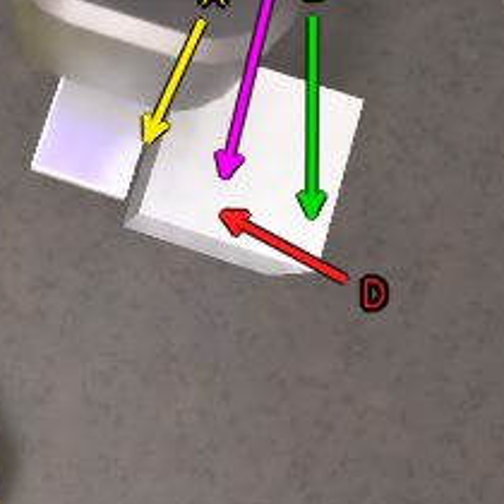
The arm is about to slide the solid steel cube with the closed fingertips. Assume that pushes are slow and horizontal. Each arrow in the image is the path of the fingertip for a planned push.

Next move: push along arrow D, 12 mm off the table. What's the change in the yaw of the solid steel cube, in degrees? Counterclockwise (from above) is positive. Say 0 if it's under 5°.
-17
